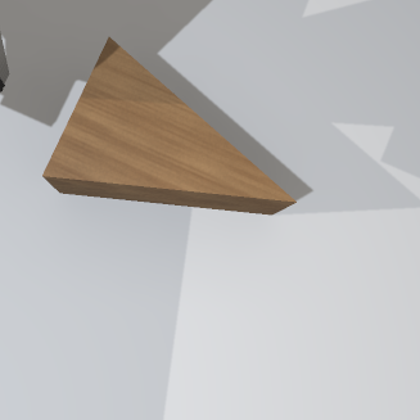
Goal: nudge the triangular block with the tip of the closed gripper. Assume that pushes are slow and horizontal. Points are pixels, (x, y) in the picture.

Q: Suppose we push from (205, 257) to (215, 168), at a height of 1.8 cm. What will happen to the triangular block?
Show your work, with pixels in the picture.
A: In the picture, it goes mostly up.
The center of mass is at (148, 149).
The push's line passes right of the center of mass.
Pushing up, right of the center of mass, turns it counterclockwise.
Answer: It slides, and turns counterclockwise by about 30° (seen from above).
